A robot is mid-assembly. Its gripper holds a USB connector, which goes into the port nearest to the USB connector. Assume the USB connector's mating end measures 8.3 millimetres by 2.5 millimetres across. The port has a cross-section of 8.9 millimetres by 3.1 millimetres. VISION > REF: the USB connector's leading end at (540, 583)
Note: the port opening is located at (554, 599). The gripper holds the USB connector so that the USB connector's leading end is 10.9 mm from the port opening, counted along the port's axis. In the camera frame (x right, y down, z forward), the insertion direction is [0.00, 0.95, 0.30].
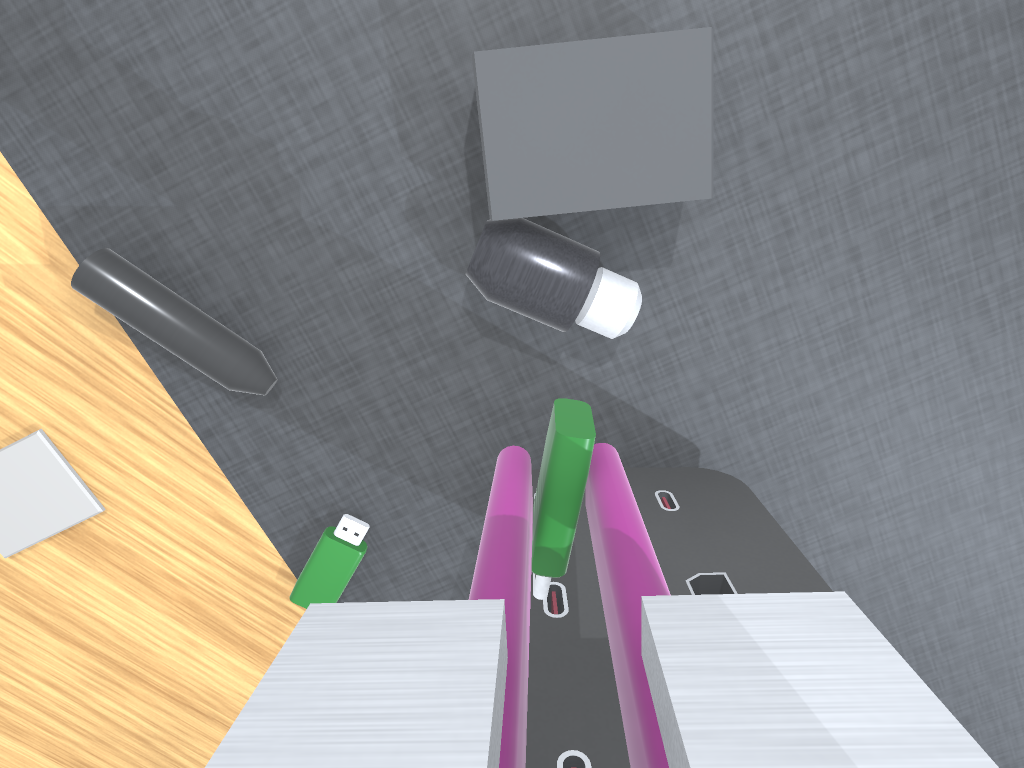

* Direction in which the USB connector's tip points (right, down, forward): [-0.15, 0.91, 0.39]
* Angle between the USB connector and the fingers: 80°
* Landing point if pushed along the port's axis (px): (539, 635)
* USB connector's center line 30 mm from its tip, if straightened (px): (542, 421)
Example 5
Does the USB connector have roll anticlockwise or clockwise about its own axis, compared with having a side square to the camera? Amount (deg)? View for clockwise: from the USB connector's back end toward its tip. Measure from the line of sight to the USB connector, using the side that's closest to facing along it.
Anticlockwise, 8°
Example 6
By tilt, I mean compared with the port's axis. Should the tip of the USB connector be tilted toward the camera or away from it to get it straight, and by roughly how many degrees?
Toward the camera, 5°
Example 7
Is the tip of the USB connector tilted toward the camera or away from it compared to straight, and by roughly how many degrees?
Away from the camera, 5°
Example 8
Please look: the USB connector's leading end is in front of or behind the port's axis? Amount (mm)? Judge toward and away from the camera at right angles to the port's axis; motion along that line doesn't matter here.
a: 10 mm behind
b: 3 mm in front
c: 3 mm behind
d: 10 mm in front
d
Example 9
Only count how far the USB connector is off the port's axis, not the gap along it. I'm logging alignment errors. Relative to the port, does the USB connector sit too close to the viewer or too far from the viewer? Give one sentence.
It sits too close to the viewer.
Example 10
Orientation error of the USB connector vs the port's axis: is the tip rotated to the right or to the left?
Left
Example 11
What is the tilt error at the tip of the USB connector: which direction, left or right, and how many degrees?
Left, 9°
